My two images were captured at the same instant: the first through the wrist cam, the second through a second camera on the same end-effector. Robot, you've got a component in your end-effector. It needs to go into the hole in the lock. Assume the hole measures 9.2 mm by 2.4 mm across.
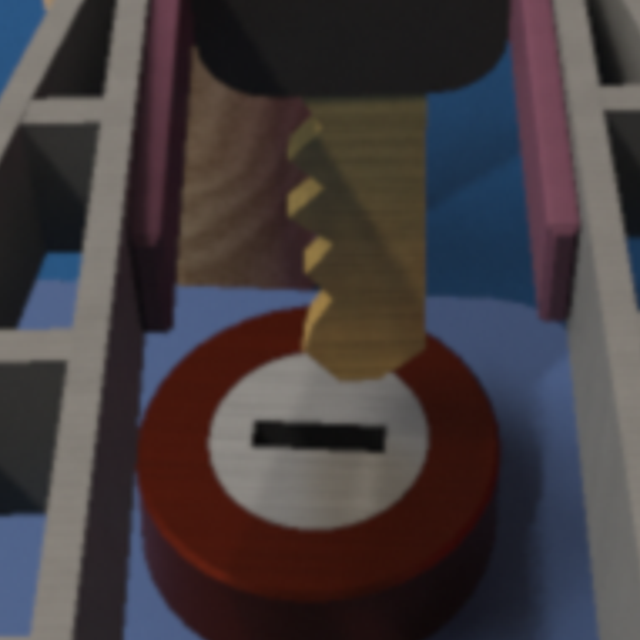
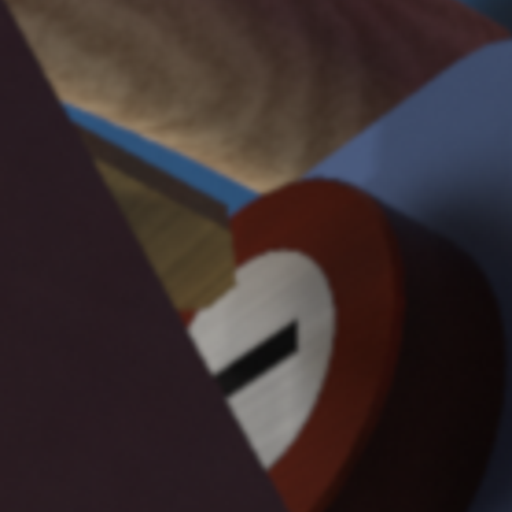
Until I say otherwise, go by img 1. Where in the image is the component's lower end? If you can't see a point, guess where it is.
[358, 369]
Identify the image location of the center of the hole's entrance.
[319, 436]
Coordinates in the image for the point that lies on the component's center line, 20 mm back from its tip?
[354, 151]
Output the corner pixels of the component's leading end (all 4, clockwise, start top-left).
[339, 357], [378, 356], [378, 380], [339, 381]
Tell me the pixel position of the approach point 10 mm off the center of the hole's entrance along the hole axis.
[317, 334]
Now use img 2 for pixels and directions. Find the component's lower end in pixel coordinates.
[220, 283]
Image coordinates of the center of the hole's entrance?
[244, 370]
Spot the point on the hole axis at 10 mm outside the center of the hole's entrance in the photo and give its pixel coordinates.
[107, 295]
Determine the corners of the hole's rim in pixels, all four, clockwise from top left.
[193, 388], [297, 317], [300, 351], [193, 422]
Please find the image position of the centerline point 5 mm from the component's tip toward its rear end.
[151, 247]
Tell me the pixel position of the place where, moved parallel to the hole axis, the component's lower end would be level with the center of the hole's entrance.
[272, 313]
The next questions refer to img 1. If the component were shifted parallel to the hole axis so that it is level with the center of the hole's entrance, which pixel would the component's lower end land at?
[358, 407]
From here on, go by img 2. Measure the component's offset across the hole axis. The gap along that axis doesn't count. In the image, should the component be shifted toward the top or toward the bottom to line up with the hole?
Toward the bottom
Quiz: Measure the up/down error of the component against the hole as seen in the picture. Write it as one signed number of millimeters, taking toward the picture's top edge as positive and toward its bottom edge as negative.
+4 mm
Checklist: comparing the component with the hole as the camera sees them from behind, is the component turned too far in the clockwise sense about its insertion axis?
No
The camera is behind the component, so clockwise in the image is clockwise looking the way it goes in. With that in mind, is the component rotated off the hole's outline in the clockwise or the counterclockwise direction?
It's rotated off in the counterclockwise direction.
